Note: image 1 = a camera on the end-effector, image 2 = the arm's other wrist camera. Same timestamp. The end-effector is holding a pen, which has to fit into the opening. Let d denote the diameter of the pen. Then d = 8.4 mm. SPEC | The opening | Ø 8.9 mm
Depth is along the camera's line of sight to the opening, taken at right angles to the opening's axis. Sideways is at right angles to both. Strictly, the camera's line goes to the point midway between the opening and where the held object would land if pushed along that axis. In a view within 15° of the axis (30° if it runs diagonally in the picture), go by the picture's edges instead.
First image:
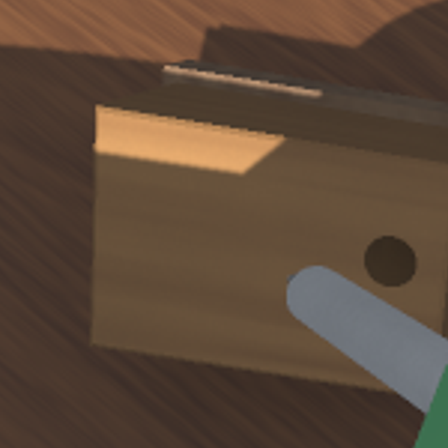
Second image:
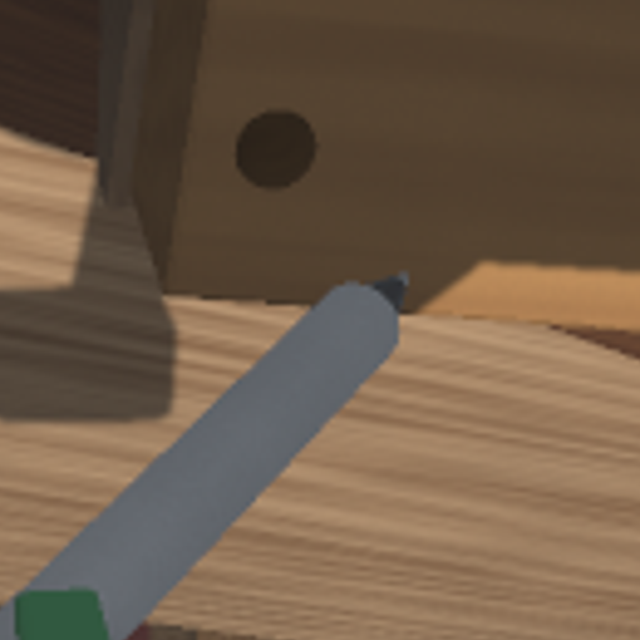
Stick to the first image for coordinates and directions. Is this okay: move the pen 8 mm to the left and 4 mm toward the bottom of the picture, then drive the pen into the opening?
Not yet. That move goes the wrong way. Swing the pen's rear end 32° to the left, pivoting on its leading end. Move the pen 8 mm to the right and 4 mm toward the bottom of the picture. Then push it straight in.
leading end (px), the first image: [290, 278]
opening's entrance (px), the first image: [390, 261]
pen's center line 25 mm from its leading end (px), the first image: [344, 314]
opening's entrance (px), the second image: [275, 149]
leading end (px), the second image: [405, 276]
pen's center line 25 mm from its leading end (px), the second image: [307, 377]
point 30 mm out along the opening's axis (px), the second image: [325, 248]
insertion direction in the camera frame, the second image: [-0.04, -0.52, 0.85]
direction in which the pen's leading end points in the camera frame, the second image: [0.50, -0.49, 0.71]
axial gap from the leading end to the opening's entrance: 28 mm
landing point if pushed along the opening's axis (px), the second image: [350, 181]
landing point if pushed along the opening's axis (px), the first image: [339, 237]
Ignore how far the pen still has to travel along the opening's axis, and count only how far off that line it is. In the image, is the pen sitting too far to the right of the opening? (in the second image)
Yes
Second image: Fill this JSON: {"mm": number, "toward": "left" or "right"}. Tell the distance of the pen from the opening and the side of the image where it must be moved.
{"mm": 5, "toward": "left"}
